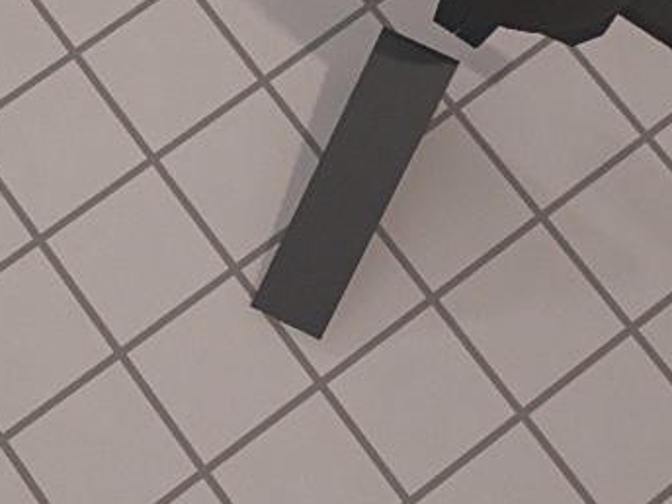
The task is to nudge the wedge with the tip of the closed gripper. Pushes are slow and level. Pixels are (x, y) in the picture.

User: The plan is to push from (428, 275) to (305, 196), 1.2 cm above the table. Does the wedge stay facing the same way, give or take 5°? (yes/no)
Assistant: no
